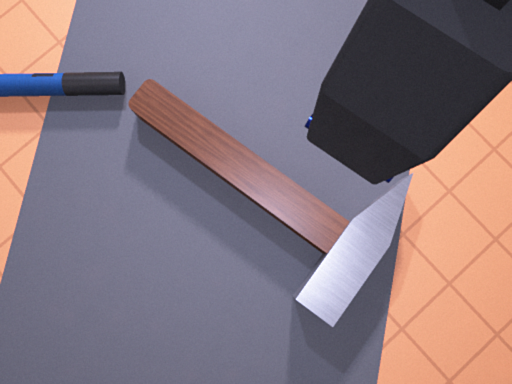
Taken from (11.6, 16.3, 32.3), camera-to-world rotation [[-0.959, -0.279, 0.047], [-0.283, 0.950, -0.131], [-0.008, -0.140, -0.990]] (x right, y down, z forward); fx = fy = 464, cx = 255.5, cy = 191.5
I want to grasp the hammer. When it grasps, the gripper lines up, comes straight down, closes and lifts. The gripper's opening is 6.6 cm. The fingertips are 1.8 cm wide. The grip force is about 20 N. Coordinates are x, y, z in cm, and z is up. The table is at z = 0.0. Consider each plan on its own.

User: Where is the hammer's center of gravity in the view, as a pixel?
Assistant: (339, 246)

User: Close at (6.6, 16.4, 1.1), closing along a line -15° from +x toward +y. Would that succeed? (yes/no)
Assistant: yes

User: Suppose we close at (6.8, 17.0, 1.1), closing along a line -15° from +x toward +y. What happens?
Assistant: It's held firmly, and lifts cleanly.
